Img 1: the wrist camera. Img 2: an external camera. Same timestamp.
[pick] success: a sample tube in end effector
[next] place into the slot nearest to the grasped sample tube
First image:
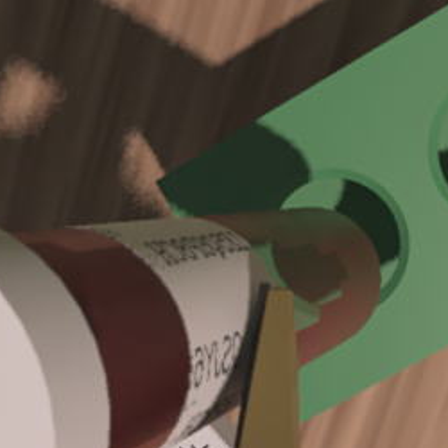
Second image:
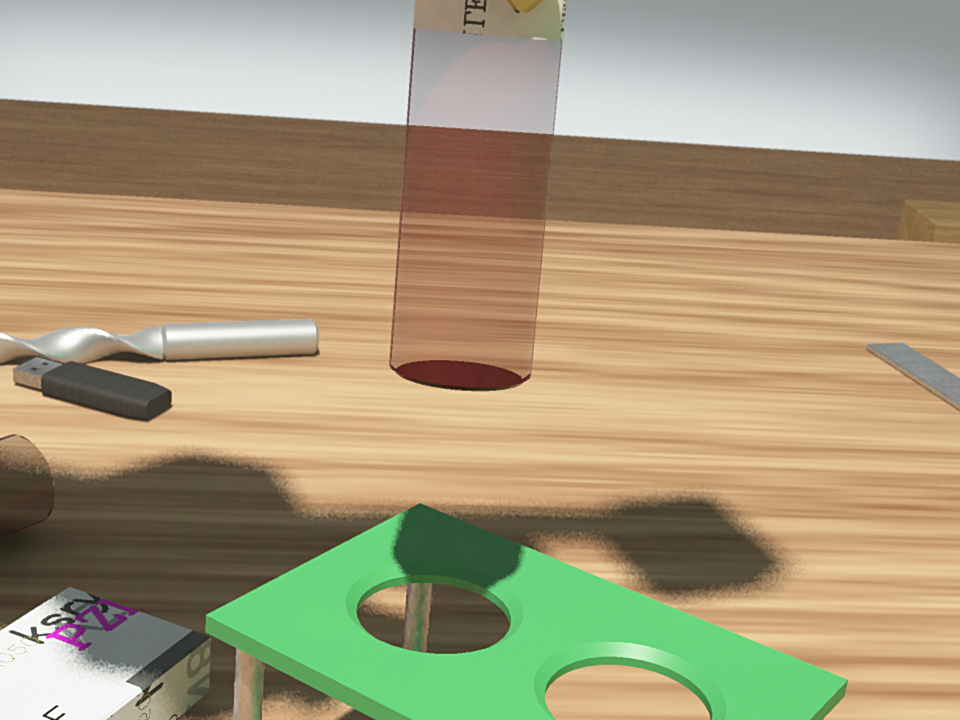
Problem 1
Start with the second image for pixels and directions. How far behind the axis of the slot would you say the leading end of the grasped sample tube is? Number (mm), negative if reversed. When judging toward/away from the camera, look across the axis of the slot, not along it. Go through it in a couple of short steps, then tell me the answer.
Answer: Tip at [459, 375], slot at [434, 605]
Gap along the axis ≈ 44.9 mm
Pushed straight in, it lands at [437, 610]
Its miss has a component of 5.0 px toward the viewer
Scale that way ≈ 2.9 px/mm
Offset = 5.0 / 2.9 = 1.7 mm
Final answer: -1.7
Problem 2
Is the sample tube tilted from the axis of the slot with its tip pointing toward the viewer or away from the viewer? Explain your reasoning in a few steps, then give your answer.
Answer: If it were straight, the sample tube would be seen about 68° from end-on
It's seen about 77° from end-on
Its rear end leans 77 - 68 = 9° away from the viewer, so its tip points toward the viewer
Final answer: Toward
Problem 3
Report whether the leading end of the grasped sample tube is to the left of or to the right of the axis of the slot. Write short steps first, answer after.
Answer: Tip at [459, 375], slot at [434, 605]
Gap along the axis ≈ 44.9 mm
Pushed straight in, it lands at [437, 610]
Its miss has a component of 3.6 px to the right
Scale that way ≈ 5.66 px/mm
Offset = 3.6 / 5.66 = 0.6 mm
Final answer: Right
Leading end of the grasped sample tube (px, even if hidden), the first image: [313, 277]
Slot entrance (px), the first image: [333, 245]
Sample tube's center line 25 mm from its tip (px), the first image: [266, 293]
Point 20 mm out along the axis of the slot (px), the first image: [321, 257]
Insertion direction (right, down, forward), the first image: [0.13, -0.20, 0.97]
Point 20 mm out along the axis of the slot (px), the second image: [443, 504]
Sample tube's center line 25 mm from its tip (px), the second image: [471, 225]
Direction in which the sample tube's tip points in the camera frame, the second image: [-0.08, 0.97, 0.22]
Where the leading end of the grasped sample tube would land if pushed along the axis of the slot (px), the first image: [342, 246]
